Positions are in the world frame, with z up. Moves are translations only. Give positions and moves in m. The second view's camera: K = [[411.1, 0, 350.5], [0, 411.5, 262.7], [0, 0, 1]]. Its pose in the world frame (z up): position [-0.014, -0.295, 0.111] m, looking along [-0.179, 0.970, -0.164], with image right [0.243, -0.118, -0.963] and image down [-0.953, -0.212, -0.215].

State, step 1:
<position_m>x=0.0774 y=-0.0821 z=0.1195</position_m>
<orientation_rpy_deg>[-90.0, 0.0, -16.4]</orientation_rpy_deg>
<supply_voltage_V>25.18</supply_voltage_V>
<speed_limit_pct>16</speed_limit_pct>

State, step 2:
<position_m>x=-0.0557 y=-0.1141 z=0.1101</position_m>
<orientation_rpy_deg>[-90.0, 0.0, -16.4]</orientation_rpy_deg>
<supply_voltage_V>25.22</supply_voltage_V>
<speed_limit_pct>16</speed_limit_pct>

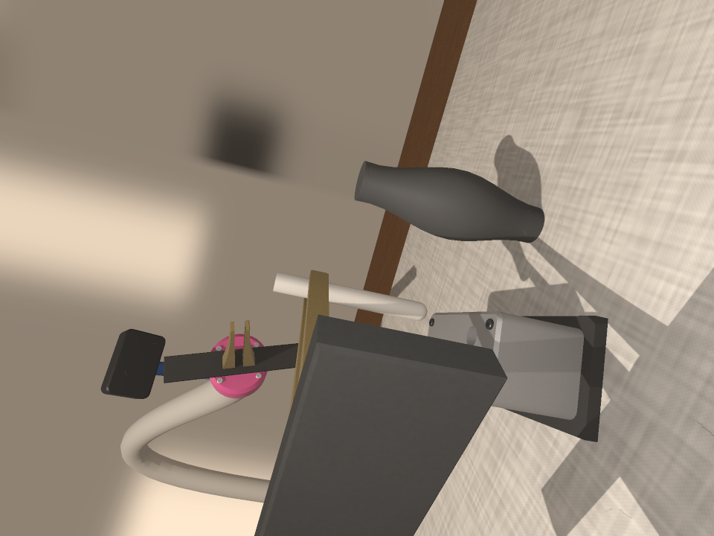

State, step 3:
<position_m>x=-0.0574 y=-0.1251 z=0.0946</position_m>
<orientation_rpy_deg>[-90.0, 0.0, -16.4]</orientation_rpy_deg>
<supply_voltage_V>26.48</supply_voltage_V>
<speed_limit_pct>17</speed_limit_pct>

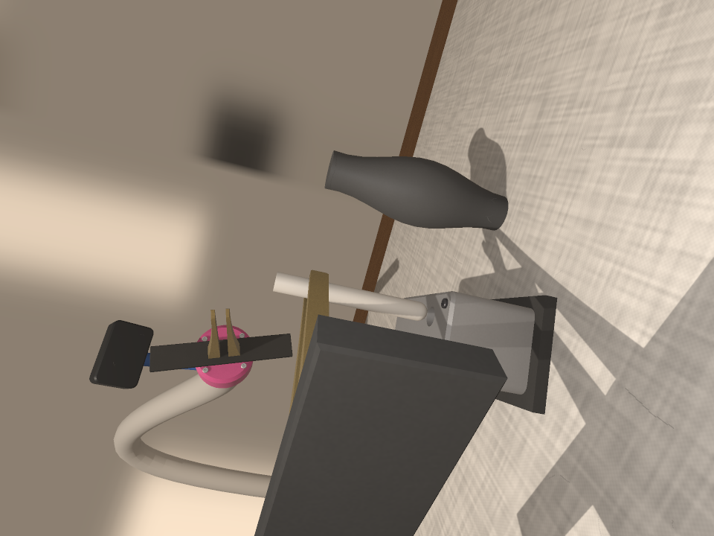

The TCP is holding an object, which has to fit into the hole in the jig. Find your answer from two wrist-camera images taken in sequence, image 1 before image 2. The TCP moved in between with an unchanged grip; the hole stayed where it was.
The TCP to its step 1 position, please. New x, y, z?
x=0.0774 y=-0.0821 z=0.1195
